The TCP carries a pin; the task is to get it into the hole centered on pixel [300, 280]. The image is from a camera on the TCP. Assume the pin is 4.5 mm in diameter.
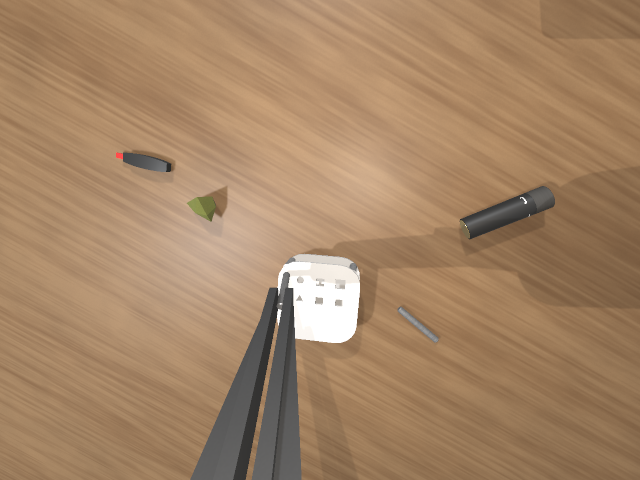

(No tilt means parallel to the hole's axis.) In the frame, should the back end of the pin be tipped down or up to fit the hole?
up

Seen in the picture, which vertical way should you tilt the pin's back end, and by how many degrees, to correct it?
Up, 9°

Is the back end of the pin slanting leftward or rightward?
It slants rightward.

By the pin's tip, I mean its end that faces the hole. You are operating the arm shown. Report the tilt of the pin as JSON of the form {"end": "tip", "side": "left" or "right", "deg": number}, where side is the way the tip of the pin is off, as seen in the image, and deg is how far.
{"end": "tip", "side": "left", "deg": 8}

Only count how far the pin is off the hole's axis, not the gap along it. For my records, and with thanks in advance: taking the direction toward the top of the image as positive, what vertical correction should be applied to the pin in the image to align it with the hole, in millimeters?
-4.3 mm

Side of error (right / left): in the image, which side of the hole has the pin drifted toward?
Left

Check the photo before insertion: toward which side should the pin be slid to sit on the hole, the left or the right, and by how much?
The right, 8.8 mm

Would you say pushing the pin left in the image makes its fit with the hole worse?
Yes
